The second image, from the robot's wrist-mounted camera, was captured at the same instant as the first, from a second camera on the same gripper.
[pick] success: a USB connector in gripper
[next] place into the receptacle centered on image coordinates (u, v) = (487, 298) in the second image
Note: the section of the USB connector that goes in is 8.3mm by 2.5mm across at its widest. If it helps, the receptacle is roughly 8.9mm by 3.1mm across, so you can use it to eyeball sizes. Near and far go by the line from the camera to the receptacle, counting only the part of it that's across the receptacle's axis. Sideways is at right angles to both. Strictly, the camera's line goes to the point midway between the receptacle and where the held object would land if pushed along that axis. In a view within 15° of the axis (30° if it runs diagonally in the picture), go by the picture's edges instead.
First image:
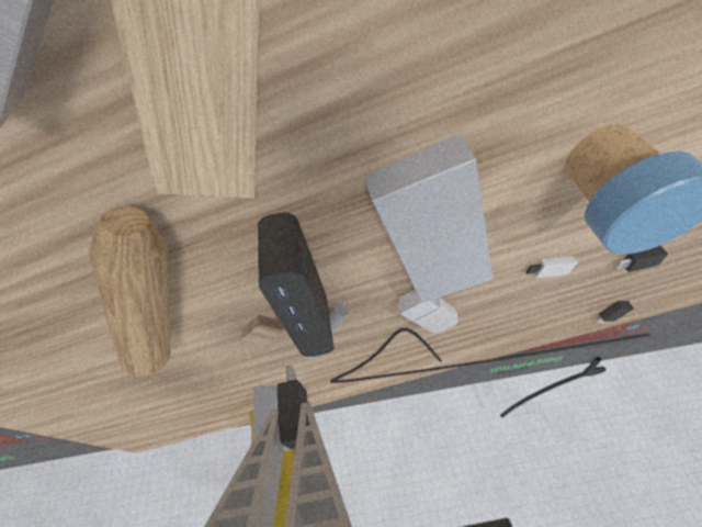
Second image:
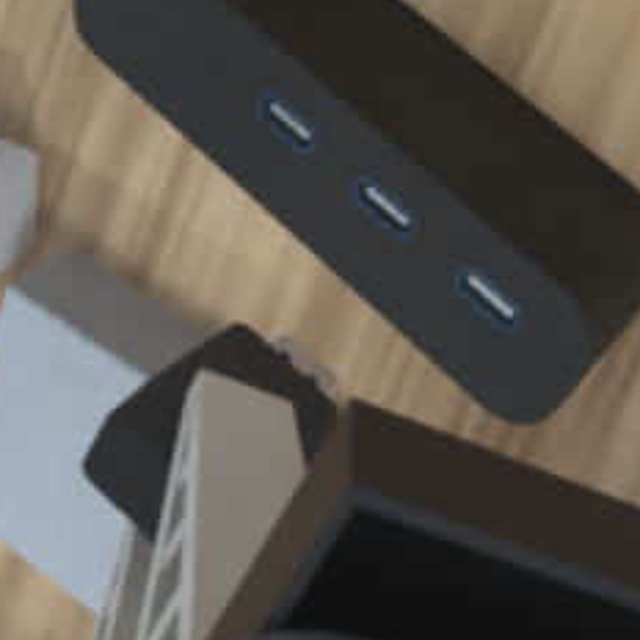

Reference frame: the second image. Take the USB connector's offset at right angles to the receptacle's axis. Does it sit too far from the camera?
Yes.

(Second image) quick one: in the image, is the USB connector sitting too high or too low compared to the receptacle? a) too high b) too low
a

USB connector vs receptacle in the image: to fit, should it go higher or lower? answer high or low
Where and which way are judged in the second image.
low
